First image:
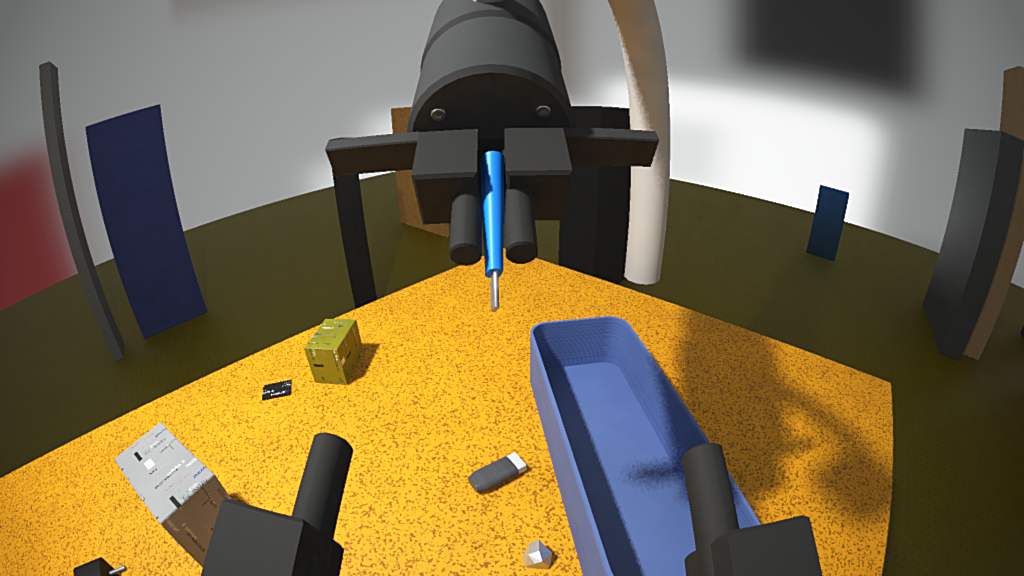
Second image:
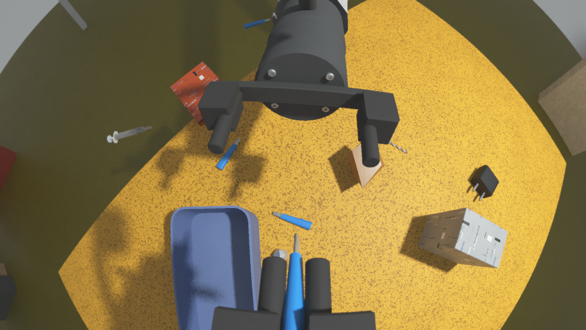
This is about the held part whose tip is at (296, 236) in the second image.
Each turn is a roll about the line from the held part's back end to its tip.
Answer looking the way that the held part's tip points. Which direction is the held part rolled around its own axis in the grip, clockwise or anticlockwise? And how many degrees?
anticlockwise, 16.0 deg
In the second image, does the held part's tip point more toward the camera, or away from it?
away
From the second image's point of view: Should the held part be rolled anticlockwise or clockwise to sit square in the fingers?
clockwise
